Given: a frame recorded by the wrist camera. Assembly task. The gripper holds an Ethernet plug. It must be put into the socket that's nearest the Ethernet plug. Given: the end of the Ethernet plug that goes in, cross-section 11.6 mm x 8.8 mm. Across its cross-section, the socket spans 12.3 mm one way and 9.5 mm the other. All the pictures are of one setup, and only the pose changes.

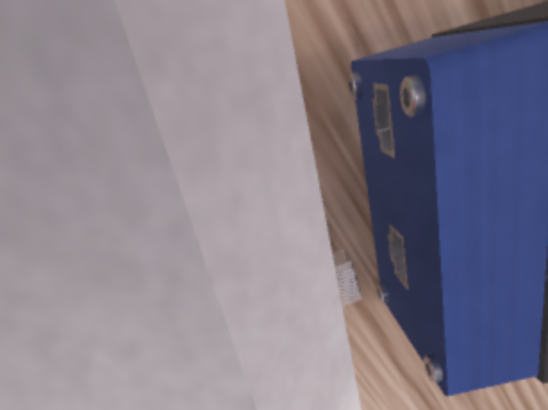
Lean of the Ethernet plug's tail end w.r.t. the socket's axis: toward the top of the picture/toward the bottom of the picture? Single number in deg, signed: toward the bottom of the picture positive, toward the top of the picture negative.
+7
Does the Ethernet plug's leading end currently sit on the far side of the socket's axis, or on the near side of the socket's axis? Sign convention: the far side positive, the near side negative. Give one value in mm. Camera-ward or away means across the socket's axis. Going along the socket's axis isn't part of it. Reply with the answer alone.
-2.2
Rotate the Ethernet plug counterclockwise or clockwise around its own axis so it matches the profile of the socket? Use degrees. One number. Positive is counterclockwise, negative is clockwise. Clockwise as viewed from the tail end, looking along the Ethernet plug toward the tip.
+4

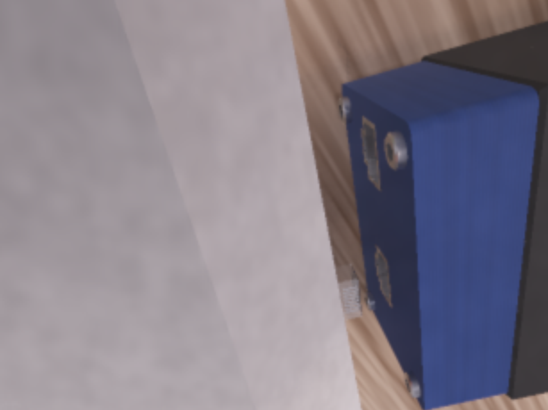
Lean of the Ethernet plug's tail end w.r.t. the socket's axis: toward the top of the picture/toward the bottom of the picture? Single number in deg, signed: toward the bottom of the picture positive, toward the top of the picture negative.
-1
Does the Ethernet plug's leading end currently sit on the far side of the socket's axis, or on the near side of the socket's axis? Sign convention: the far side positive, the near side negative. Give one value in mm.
-6.4
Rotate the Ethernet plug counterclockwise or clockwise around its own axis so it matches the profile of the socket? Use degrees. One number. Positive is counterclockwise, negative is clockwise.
+2

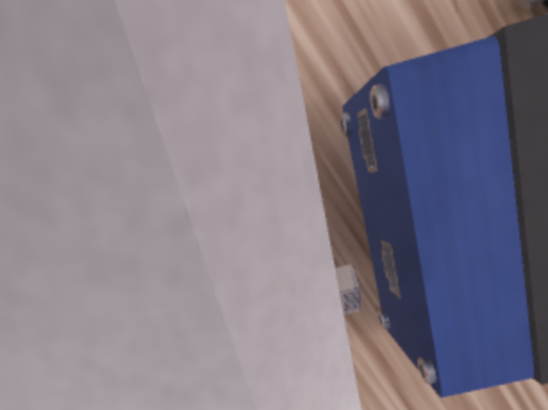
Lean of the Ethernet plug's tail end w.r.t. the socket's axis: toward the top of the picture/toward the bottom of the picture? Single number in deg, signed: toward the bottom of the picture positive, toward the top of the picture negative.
0
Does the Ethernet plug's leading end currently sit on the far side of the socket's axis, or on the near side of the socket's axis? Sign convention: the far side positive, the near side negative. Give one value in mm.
-7.7
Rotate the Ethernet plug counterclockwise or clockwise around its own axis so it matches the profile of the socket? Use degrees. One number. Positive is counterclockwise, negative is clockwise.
+40

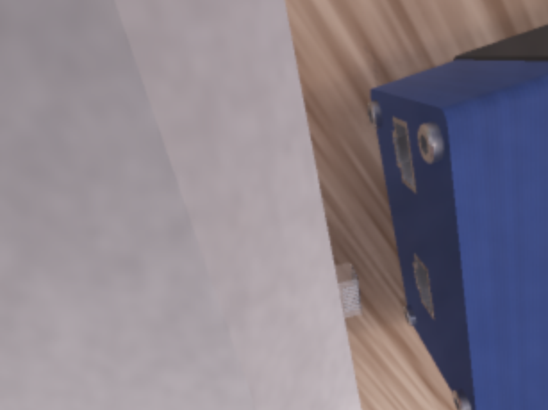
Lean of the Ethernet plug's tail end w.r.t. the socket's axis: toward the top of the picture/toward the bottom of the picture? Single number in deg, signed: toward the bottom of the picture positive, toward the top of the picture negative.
-2
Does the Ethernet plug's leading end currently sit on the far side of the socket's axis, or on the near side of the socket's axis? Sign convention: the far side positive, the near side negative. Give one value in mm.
-1.3
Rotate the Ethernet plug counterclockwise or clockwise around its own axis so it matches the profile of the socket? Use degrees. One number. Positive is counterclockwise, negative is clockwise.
+11

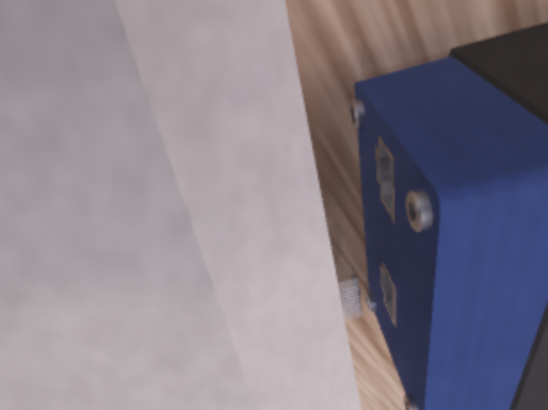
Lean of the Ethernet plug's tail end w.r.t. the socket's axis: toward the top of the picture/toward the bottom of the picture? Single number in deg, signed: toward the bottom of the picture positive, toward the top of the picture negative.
0
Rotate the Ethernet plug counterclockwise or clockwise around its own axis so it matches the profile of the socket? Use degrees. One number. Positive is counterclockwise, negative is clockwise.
-11

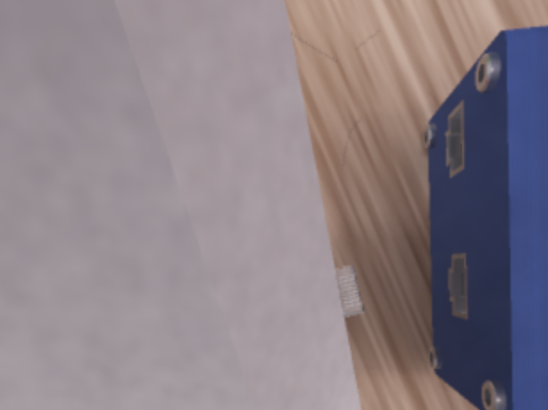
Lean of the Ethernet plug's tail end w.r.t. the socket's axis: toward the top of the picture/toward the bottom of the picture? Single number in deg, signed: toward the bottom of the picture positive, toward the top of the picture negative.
+12
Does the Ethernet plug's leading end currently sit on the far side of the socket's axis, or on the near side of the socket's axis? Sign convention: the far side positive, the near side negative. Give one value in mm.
+4.7
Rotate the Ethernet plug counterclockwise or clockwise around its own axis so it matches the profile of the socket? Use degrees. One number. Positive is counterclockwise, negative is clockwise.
0

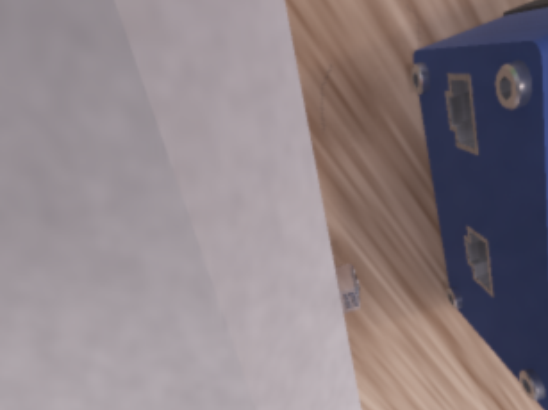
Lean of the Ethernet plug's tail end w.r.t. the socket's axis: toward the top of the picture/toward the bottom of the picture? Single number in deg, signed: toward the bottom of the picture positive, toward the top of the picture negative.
-3
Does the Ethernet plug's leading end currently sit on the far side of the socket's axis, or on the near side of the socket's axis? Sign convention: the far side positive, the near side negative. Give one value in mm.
+4.2
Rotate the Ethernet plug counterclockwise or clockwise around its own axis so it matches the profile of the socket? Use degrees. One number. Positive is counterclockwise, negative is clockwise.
+31

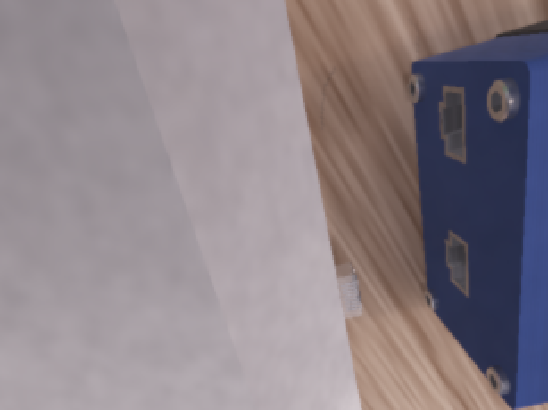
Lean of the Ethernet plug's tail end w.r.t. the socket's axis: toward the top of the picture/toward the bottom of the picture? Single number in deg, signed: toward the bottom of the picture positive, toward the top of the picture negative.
0
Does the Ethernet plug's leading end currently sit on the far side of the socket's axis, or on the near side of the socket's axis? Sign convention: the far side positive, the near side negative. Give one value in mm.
0.0
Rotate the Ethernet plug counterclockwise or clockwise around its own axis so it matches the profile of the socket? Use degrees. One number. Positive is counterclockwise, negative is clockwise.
0
